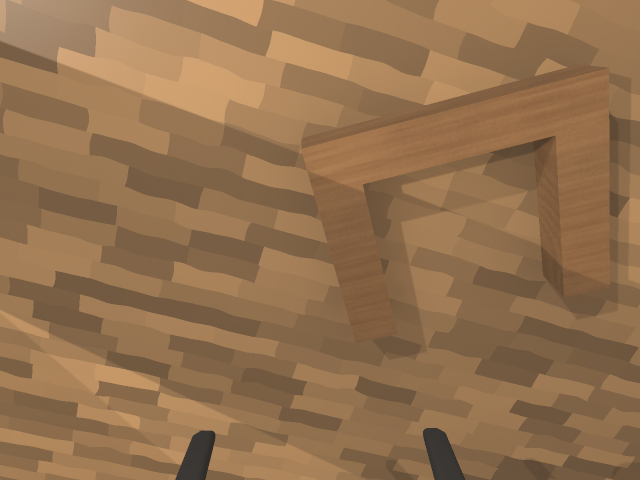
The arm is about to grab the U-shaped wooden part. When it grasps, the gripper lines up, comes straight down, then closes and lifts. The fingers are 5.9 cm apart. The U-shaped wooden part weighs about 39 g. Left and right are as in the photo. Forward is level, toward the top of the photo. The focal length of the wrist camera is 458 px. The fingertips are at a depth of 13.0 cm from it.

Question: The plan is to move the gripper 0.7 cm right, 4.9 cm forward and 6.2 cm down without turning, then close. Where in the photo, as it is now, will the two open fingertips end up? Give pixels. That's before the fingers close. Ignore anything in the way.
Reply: [255, 198] and [417, 197]

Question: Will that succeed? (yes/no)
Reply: yes
